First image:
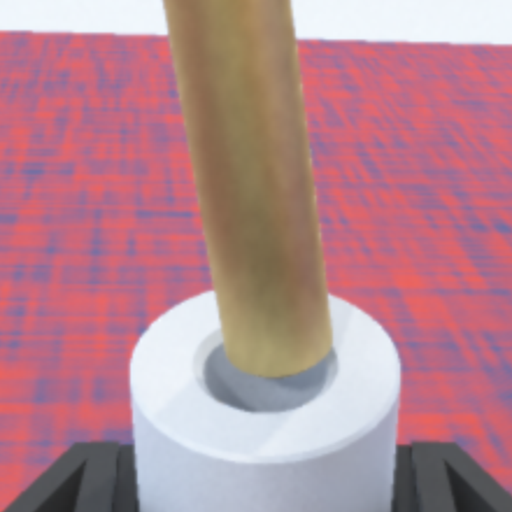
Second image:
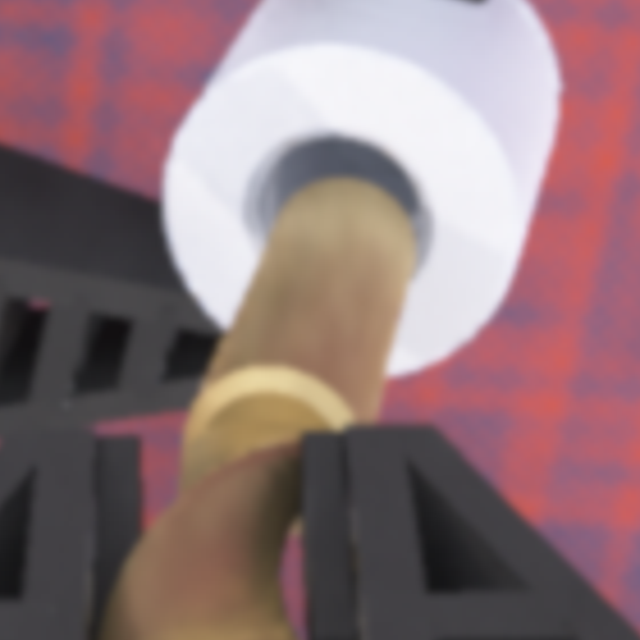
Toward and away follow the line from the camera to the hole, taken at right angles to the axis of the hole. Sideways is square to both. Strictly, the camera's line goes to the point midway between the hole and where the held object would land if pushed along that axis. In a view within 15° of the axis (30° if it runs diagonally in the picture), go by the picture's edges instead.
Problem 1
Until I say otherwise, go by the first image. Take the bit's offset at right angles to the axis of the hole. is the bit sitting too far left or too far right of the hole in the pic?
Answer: too far right

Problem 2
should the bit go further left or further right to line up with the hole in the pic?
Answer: further left

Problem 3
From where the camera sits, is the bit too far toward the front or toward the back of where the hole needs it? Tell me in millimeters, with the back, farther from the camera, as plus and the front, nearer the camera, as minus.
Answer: +0.8 mm

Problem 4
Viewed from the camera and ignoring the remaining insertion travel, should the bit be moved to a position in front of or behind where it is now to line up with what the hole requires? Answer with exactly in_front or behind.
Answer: in_front

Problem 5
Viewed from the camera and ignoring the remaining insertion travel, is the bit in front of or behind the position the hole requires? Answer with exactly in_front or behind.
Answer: behind

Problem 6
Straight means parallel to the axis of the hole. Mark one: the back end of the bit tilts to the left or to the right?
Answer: left

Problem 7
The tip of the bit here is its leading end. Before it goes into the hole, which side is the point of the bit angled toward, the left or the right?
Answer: It's angled toward the right.

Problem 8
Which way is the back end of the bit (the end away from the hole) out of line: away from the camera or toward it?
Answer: Away from the camera
